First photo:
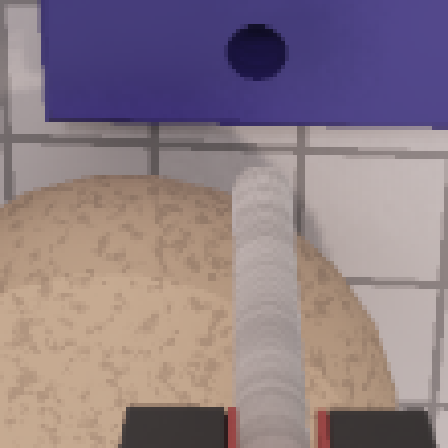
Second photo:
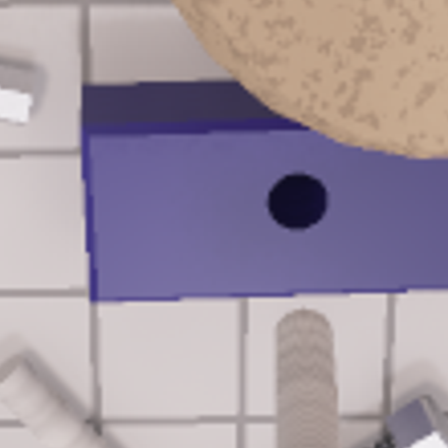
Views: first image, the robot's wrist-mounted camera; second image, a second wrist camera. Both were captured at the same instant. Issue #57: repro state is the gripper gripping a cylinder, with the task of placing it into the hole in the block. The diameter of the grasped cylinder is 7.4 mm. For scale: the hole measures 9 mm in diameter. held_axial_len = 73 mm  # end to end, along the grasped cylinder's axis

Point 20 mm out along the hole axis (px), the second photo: [309, 259]
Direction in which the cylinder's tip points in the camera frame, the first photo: [0.03, -0.44, 0.90]
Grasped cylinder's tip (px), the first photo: [262, 192]
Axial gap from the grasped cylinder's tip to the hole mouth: 43.1 mm

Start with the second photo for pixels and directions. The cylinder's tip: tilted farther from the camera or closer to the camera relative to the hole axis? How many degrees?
Farther, 1°
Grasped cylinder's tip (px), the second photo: [303, 334]
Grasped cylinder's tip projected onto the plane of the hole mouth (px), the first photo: [275, 55]
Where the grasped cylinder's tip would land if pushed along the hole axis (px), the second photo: [279, 199]
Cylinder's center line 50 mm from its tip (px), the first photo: [271, 422]
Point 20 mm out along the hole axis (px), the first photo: [249, 110]

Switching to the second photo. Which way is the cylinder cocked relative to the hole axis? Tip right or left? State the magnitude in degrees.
Right, 4°

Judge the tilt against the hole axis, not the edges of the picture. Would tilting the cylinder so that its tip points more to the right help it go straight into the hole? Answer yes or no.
no
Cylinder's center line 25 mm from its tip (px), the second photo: [307, 436]
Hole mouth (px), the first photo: [256, 52]

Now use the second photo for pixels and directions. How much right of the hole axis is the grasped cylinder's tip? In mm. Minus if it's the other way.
-2.6

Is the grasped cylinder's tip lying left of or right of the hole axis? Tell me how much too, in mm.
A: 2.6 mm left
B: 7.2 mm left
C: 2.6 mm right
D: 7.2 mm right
A
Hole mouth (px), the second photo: [298, 201]
